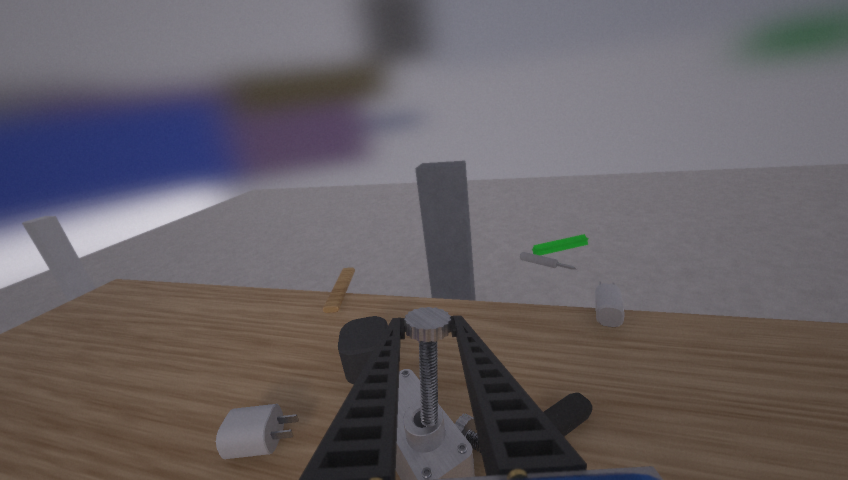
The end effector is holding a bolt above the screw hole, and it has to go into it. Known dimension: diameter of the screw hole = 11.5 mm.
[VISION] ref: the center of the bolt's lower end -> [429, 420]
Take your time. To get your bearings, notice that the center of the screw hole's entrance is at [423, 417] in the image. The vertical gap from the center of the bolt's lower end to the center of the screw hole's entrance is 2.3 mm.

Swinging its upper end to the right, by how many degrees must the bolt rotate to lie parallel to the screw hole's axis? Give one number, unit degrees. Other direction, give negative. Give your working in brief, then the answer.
Tip at [429, 420]
50 mm back along its center line: [428, 340]
If it were straight, that would be at [418, 349]
The difference has a component of 11.3 px to the right
At about 1.95 px/mm, that's 11.3 / 1.95 = 5.8 mm
Its upper end leans asin(5.8 / 50) = 7° that way, so its tip points to the left
Answer: -7

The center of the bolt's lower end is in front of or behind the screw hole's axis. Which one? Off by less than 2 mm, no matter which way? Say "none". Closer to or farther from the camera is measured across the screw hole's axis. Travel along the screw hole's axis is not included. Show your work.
Tip at [429, 420], screw hole at [423, 417]
Gap along the axis ≈ 2.3 mm
Pushed straight in, it lands at [429, 423]
Its miss has a component of 7.6 px toward the viewer
Scale that way ≈ 1.53 px/mm
Offset = 7.6 / 1.53 = 5.0 mm
Answer: in front

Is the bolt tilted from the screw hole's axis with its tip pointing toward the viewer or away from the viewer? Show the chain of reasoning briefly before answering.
Tip at [429, 420]
50 mm back along its center line: [428, 340]
If it were straight, that would be at [418, 349]
The difference has a component of 8.0 px away from the viewer
At about 1.31 px/mm, that's 8.0 / 1.31 = 6.1 mm
Its upper end leans asin(6.1 / 50) = 7° that way, so its tip points toward the viewer
Answer: toward

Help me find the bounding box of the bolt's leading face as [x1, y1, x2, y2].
[420, 414, 438, 427]

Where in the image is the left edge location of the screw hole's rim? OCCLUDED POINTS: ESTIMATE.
[413, 419]

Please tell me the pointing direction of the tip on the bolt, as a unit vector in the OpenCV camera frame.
[0.02, 0.97, 0.25]
